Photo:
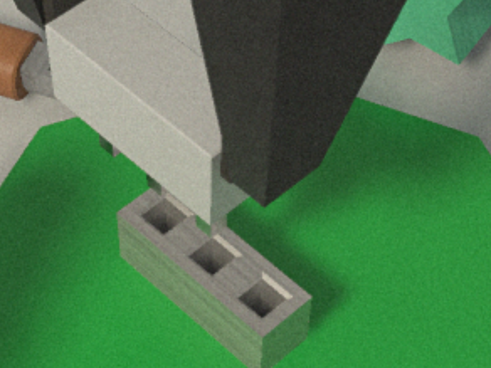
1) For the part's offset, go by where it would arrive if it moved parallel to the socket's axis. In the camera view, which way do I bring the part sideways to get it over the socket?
To the right

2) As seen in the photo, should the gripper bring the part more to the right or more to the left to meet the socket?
It should bring it more to the right.

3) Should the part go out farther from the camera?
No

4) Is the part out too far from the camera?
Yes
